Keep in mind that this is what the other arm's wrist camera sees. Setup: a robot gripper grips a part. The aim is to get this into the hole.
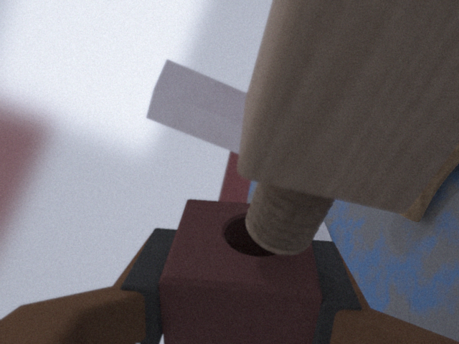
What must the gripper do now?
Swing the part's rear end 12° left and 10° to the far side, pivoting on its tip. Move the part 5 mm left and 7 mm to the far side. Then guide it straight in.

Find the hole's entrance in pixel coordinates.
[257, 232]

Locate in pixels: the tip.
[278, 228]

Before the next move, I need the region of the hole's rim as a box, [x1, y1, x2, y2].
[224, 213, 289, 254]

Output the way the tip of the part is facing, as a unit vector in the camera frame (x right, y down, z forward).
[-0.21, 0.75, 0.62]

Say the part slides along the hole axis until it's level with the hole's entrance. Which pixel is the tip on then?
[275, 253]
